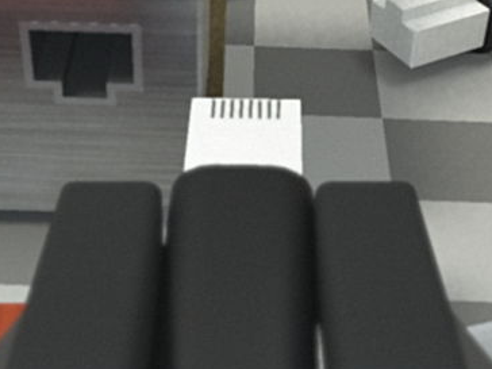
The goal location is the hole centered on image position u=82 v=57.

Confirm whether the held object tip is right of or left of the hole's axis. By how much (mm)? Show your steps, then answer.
Leading end at (246, 123), hole at (82, 57)
Gap along the axis ≈ 11.1 mm
Pushed straight in, it lands at (247, 68)
Its miss has a component of 165.5 px right
Scale that way ≈ 8.52 px/mm
Offset = 165.5 / 8.52 = 19.4 mm
Answer: right, 19.4 mm
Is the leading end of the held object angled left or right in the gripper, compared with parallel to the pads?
right
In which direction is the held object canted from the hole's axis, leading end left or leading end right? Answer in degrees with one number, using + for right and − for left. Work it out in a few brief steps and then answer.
Leading end at (246, 123)
30 mm back along its center line: (237, 315)
If it were straight, that would be at (242, 315)
The difference has a component of 5.1 px left
At about 11.11 px/mm, that's 5.1 / 11.11 = 0.5 mm
Its back end leans asin(0.5 / 30) = 1° that way, so its leading end points right
Answer: +1
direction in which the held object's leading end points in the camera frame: [0.03, -0.64, 0.76]
